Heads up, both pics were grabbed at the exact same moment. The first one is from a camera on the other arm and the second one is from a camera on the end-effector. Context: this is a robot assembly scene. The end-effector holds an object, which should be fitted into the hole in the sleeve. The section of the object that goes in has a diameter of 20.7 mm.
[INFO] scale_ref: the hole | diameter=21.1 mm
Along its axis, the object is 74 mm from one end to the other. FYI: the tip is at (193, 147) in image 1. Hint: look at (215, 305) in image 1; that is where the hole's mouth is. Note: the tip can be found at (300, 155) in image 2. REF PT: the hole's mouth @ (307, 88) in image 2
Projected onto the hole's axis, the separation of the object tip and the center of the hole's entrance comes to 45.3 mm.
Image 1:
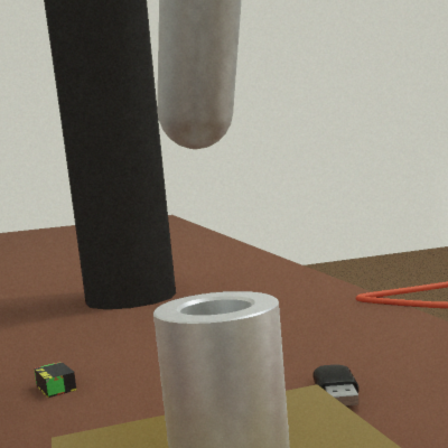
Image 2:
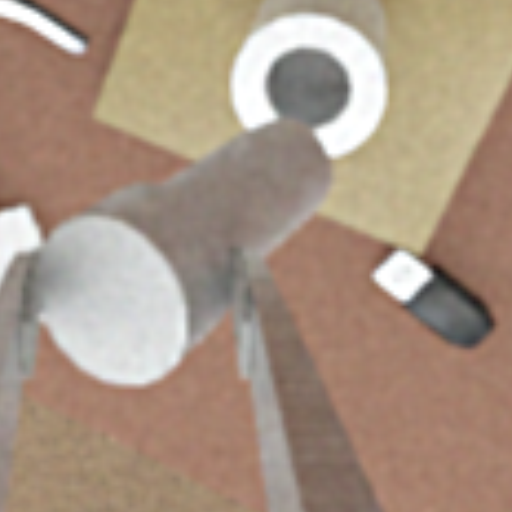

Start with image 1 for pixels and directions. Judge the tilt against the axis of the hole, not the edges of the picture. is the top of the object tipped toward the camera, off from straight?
yes
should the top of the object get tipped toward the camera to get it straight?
no
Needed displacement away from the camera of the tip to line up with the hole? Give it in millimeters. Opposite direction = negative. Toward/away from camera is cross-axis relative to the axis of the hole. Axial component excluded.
-1
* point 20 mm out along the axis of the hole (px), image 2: (301, 117)
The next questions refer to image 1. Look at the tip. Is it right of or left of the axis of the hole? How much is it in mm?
left, 2 mm
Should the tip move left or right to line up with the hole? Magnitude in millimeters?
right, 2 mm
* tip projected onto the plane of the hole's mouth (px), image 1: (208, 305)
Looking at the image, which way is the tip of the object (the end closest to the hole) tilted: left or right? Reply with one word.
left
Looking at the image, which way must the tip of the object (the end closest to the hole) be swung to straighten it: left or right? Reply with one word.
right
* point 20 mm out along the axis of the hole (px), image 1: (209, 236)
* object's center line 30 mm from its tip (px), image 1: (198, 32)
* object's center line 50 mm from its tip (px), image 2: (182, 244)
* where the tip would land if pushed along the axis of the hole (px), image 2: (315, 84)
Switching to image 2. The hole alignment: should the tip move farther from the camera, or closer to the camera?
farther
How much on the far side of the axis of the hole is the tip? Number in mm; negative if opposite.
-2
